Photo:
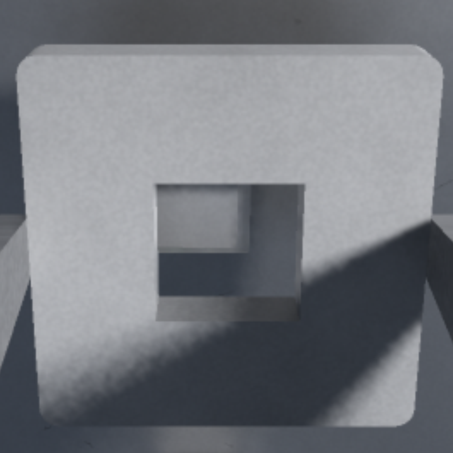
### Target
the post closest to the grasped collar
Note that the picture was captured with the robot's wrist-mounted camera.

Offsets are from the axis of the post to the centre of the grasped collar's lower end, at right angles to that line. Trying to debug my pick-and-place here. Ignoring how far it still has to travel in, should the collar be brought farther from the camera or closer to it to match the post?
Closer
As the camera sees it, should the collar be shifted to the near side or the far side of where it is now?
the near side
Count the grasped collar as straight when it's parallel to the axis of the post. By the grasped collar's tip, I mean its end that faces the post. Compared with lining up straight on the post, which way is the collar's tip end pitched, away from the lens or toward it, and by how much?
Away from the lens, 6°
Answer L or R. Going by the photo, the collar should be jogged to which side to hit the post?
L
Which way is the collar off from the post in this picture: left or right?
right
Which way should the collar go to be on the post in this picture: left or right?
left
